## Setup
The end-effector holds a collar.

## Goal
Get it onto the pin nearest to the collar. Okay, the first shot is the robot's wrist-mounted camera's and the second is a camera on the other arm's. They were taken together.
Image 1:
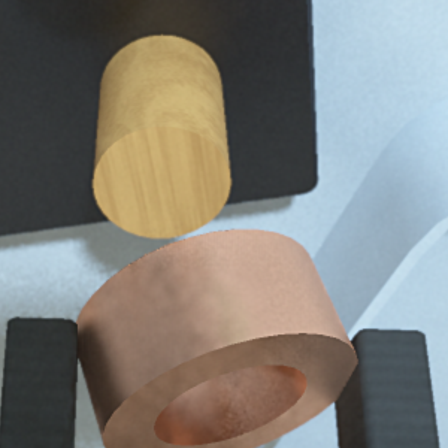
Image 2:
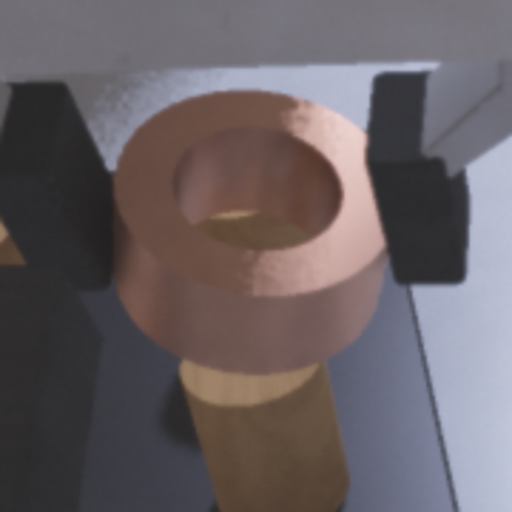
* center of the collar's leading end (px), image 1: (193, 308)
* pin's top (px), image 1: (161, 185)
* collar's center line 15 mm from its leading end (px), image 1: (227, 398)
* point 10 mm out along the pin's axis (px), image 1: (162, 227)
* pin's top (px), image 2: (251, 358)
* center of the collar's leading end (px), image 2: (250, 270)
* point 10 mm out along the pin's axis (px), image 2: (238, 305)
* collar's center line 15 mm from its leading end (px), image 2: (258, 194)
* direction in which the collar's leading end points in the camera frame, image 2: [-0.21, 0.61, 0.77]
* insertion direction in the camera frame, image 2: [0.08, 0.78, 0.63]
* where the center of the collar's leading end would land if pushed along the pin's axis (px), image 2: (277, 384)
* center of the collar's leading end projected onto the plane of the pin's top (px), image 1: (189, 218)

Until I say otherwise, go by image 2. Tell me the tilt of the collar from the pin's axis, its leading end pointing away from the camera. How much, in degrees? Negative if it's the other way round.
17

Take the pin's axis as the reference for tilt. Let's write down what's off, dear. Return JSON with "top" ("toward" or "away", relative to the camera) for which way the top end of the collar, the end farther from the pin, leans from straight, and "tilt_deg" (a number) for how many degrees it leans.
{"top": "toward", "tilt_deg": 17}

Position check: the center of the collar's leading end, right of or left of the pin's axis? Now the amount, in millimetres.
right, 3 mm

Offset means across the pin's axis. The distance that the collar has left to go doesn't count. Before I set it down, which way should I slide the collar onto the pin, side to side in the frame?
Left

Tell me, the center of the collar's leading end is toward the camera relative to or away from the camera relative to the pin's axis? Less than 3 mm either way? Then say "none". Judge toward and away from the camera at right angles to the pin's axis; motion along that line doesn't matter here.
toward

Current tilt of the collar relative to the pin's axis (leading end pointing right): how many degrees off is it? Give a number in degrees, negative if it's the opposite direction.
-12

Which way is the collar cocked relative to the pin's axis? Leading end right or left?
left

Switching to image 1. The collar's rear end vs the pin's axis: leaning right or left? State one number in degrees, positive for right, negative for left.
16

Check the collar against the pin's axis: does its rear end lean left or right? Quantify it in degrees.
right, 16°

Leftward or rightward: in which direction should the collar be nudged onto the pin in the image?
Leftward

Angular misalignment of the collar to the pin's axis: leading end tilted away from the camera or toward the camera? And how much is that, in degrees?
toward, 14°

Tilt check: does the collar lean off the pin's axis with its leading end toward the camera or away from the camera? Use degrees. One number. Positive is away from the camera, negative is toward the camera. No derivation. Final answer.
-14
